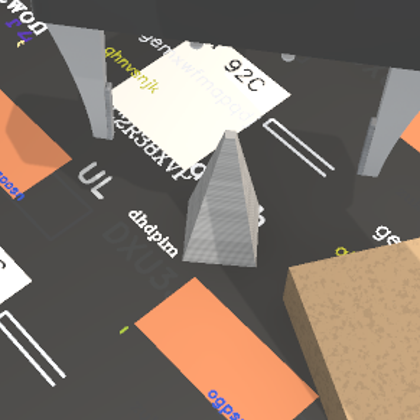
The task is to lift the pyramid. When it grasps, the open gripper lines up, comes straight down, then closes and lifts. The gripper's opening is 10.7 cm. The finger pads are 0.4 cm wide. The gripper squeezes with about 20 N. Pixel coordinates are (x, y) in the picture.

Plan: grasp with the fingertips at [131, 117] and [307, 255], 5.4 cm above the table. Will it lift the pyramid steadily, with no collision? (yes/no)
no
